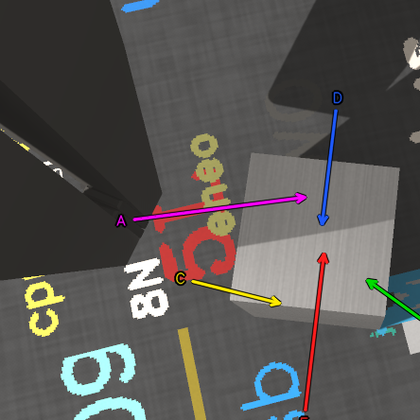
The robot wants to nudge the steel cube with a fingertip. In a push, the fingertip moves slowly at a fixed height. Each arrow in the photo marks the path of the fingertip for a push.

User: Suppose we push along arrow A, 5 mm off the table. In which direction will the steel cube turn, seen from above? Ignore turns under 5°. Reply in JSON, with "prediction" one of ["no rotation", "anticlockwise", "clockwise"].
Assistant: {"prediction": "clockwise"}
